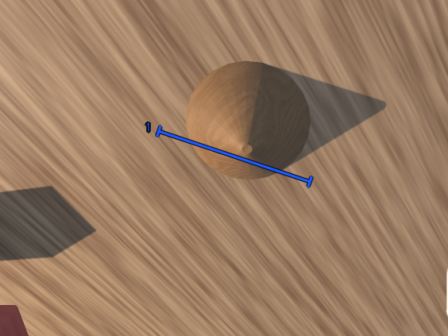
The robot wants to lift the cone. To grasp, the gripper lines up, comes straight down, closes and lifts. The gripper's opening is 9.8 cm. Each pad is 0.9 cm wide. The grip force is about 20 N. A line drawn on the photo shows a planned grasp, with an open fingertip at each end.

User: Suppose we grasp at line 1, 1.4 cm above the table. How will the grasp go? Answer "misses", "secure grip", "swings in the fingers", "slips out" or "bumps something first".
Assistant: slips out
